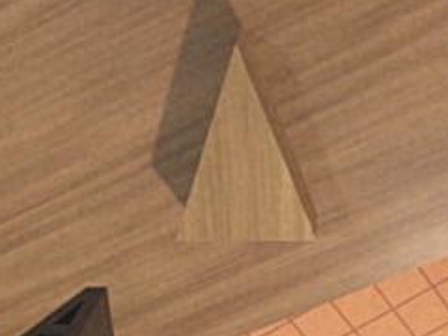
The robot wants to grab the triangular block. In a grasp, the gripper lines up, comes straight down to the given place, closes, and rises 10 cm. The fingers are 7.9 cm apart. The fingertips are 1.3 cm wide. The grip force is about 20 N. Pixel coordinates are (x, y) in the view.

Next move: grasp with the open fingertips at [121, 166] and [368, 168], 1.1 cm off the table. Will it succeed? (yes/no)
yes
